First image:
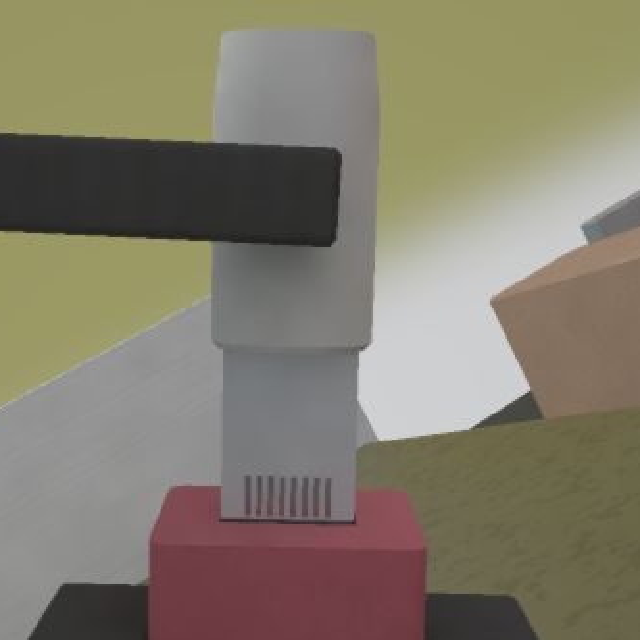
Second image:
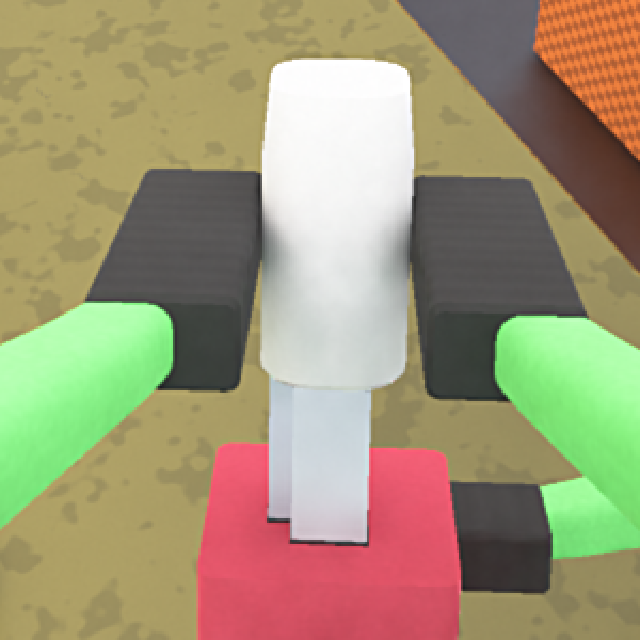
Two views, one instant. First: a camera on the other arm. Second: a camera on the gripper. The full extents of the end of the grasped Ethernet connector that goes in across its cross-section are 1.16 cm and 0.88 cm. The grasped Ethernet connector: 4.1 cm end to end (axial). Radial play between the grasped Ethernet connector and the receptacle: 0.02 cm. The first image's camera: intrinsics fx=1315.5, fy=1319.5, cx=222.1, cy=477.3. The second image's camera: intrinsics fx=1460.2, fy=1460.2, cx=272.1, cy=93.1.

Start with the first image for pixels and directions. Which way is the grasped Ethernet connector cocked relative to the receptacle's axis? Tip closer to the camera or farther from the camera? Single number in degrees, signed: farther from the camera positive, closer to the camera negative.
0
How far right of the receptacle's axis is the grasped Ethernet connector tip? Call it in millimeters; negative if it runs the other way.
0
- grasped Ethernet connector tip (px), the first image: (287, 512)
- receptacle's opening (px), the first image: (287, 514)
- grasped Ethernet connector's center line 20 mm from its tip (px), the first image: (292, 287)
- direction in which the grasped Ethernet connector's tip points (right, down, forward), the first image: [-0.01, 0.98, 0.21]
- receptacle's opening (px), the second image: (330, 508)
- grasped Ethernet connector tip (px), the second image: (329, 507)
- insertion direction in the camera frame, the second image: [-0.01, 0.96, 0.26]
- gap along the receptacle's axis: 0 mm
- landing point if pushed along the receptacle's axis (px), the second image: (329, 508)
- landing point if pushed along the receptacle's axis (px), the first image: (287, 514)
